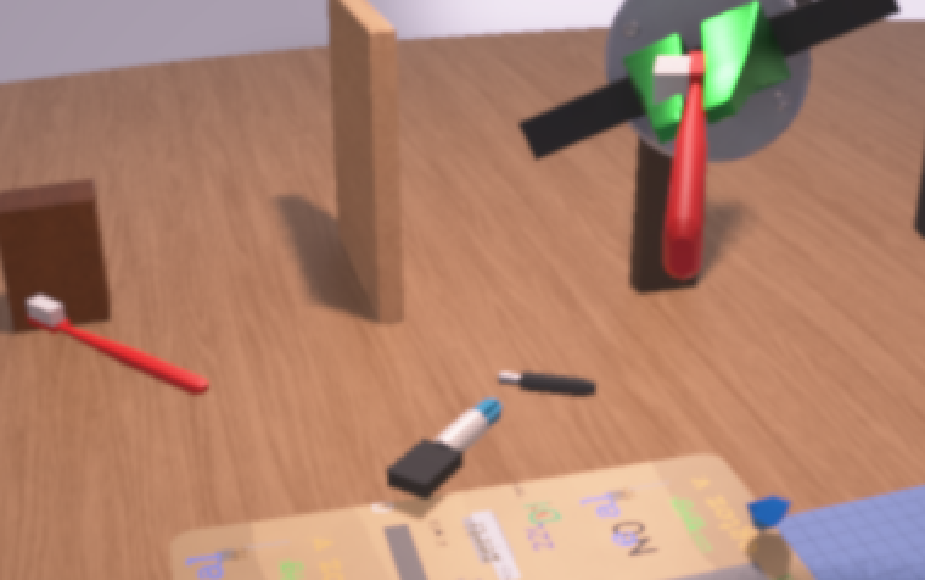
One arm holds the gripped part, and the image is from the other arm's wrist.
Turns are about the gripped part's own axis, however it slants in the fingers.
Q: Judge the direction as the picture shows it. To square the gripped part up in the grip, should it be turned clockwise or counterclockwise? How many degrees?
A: 24° counterclockwise
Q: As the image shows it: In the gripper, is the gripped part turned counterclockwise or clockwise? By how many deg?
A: 24° clockwise
